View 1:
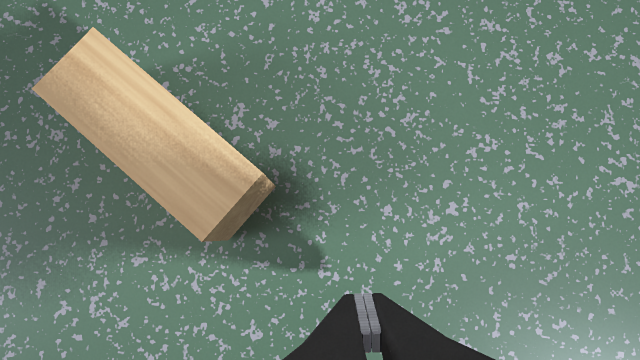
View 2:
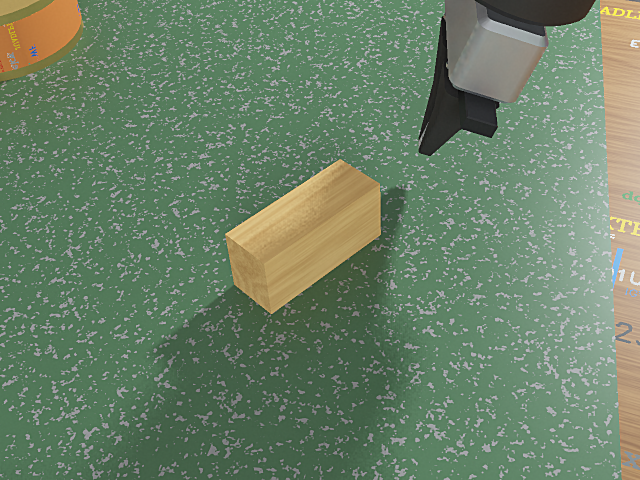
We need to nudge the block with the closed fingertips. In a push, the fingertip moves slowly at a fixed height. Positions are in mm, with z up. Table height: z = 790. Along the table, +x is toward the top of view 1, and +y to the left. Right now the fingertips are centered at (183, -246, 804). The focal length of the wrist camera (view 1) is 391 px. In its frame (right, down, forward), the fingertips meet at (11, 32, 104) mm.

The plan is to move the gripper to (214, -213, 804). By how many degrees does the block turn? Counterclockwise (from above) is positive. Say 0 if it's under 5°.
0

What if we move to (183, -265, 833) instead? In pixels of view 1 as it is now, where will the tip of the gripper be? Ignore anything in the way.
(478, 327)

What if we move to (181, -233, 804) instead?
(314, 312)

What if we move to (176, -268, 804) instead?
(447, 332)

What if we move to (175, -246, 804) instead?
(363, 334)
